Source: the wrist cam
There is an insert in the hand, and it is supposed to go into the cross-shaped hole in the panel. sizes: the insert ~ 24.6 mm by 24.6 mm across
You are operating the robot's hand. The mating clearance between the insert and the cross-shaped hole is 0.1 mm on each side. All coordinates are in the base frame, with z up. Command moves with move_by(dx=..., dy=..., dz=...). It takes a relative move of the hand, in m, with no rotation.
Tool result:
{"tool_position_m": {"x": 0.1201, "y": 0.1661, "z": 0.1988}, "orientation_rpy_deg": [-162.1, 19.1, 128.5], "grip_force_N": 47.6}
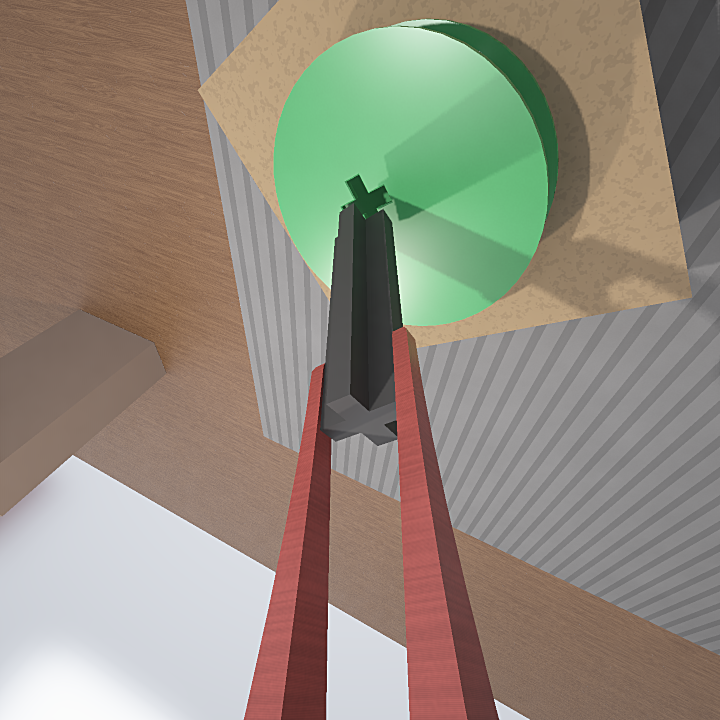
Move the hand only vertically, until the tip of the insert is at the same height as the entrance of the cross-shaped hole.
move_by(dx=0.0000, dy=0.0000, dz=-0.0170)
